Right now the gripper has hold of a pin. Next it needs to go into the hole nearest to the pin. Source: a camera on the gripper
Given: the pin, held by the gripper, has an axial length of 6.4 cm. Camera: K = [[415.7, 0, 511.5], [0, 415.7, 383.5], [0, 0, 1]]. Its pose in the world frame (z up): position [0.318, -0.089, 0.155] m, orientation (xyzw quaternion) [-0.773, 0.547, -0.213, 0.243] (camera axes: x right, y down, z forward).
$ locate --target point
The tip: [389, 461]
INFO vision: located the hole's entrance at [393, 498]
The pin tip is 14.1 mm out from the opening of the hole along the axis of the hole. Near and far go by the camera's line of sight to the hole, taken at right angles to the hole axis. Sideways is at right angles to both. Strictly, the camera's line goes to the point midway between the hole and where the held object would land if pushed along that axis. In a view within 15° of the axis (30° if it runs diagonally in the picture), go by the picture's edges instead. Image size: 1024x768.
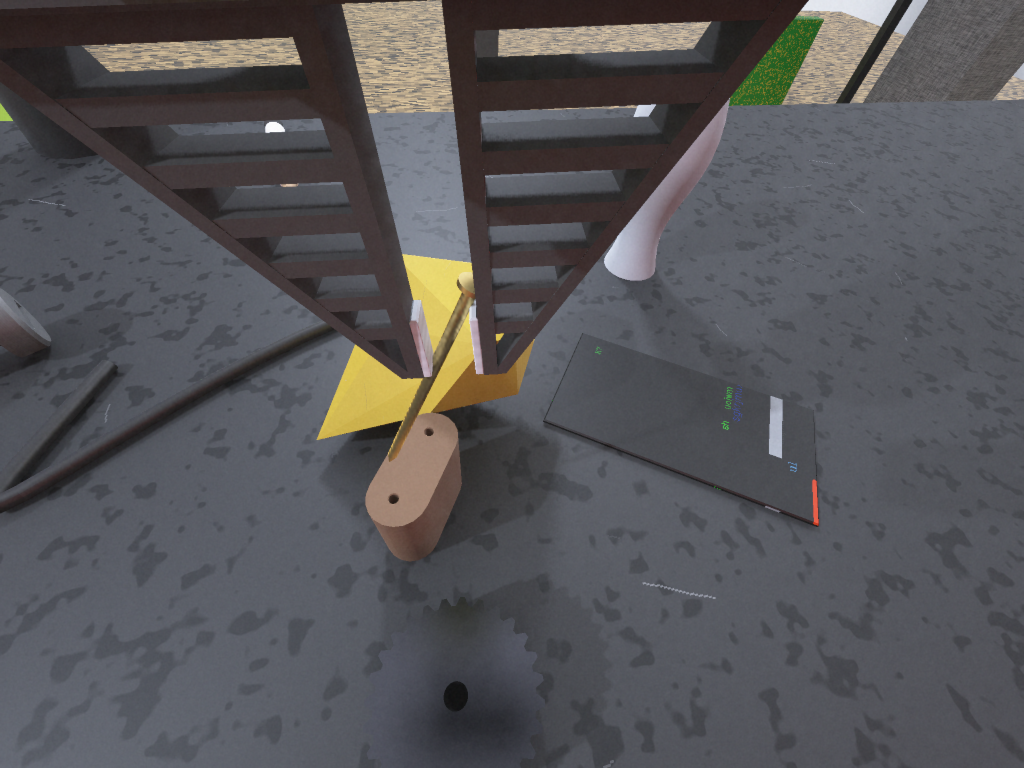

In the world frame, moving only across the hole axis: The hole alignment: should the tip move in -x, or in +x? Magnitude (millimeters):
5 mm -x
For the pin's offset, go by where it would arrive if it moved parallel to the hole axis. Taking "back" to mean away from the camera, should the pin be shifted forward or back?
forward
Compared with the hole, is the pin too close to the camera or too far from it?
Too far
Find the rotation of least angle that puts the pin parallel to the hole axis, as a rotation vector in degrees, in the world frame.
[-19, -10, 0]
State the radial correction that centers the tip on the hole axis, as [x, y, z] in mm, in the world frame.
[-4.8, -1.3, 0.0]
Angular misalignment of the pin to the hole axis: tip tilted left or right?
left
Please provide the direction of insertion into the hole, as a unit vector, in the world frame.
[0.00, 0.00, -1.00]
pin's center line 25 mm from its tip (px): [413, 411]
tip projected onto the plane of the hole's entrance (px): [397, 482]
